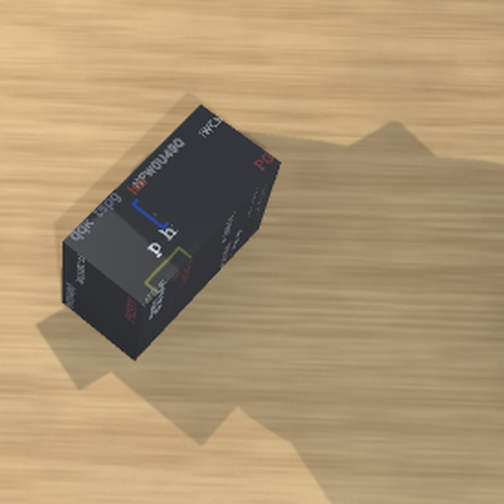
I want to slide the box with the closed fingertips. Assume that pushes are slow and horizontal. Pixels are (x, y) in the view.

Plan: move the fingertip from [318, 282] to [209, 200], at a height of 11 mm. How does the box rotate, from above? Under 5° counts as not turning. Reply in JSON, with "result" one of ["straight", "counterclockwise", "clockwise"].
{"result": "counterclockwise"}
